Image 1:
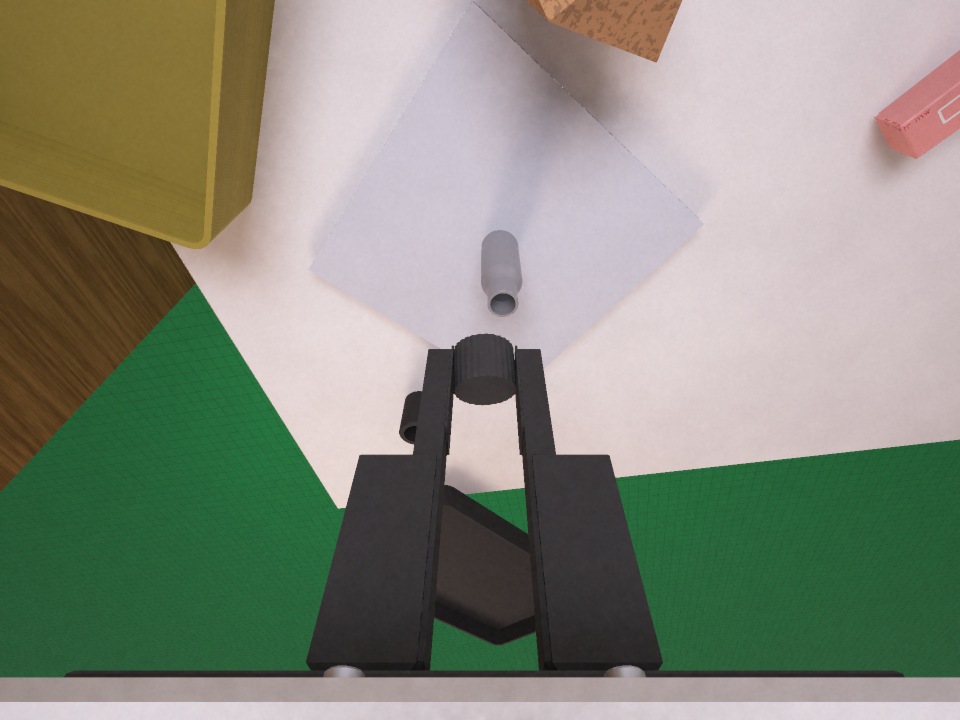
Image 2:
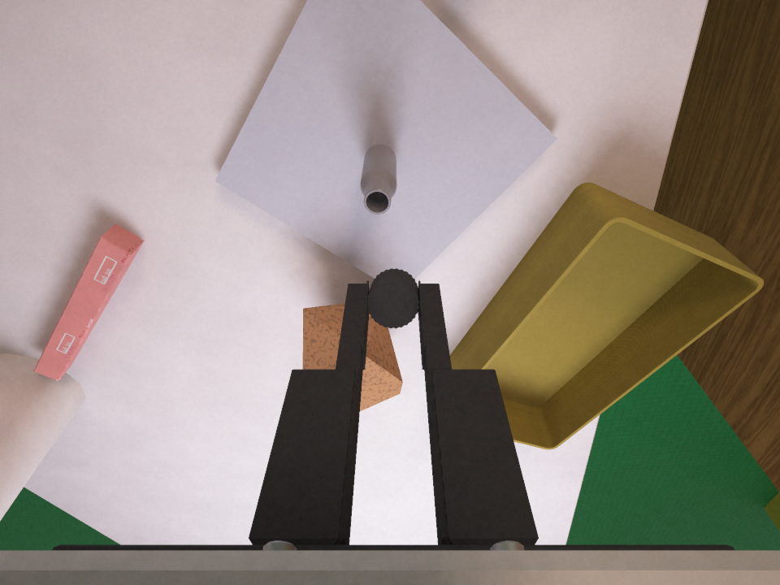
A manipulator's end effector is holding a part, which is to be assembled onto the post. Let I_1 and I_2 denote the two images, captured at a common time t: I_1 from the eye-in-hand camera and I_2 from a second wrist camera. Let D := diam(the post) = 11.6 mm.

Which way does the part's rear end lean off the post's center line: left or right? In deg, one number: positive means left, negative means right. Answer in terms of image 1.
-2
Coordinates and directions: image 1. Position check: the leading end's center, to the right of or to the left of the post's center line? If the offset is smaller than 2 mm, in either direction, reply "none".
left
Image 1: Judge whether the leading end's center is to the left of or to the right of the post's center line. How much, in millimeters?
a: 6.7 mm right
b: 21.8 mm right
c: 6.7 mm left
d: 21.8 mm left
c
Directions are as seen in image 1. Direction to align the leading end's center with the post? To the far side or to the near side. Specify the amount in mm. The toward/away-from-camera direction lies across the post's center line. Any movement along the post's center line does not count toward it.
far side, 12.7 mm
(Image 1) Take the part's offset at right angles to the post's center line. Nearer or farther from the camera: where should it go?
farther
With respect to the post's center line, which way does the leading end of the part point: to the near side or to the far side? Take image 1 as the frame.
near side
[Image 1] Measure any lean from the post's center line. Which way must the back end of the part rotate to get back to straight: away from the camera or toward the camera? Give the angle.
Toward the camera, 20°
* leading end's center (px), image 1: [483, 350]
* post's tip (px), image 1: [502, 304]
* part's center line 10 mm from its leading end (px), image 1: [484, 381]
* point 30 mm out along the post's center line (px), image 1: [505, 353]
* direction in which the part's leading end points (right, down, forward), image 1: [-0.04, -0.86, 0.52]
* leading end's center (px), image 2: [394, 291]
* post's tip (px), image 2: [377, 202]
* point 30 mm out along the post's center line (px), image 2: [374, 239]
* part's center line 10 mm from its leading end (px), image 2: [393, 301]
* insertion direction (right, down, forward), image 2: [0.00, -0.63, 0.77]
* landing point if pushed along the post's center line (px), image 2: [394, 228]
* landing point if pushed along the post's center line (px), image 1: [483, 274]
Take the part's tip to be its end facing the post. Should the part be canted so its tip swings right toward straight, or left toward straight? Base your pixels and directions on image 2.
Left
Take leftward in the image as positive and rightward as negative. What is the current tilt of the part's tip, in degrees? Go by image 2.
-3°
